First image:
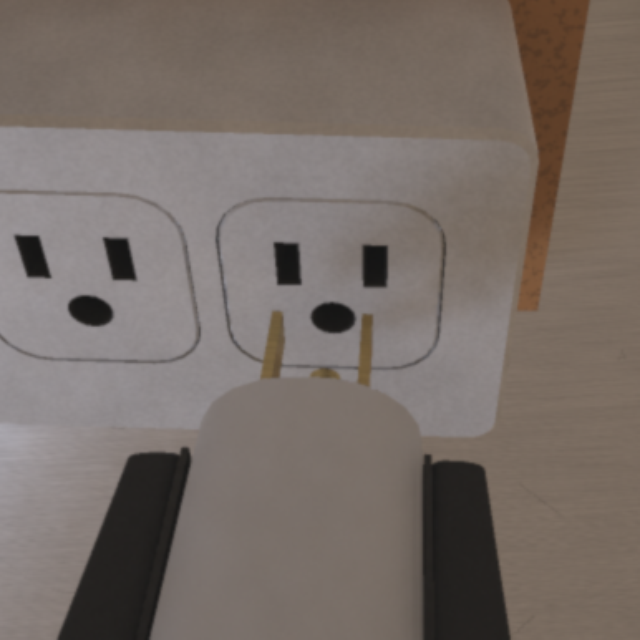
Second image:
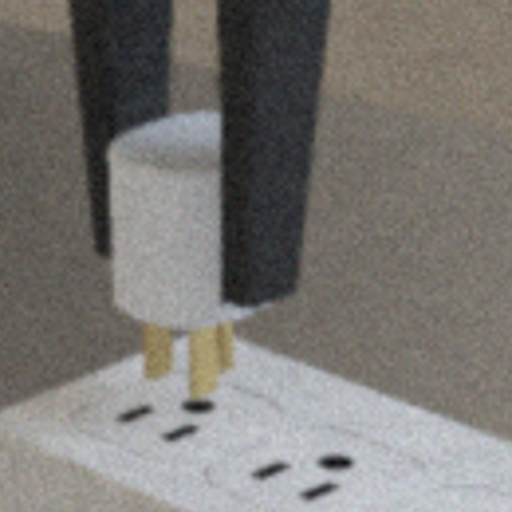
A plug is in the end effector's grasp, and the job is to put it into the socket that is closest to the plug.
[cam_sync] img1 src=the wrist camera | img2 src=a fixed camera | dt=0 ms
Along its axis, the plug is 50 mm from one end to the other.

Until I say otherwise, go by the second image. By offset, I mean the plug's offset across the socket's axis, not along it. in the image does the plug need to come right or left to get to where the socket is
left
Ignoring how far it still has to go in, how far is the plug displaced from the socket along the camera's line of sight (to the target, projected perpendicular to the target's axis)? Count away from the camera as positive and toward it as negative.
+3 mm
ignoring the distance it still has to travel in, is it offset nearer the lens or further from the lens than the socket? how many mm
further from the lens, 3 mm
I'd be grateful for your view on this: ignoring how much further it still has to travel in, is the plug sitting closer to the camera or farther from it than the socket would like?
farther
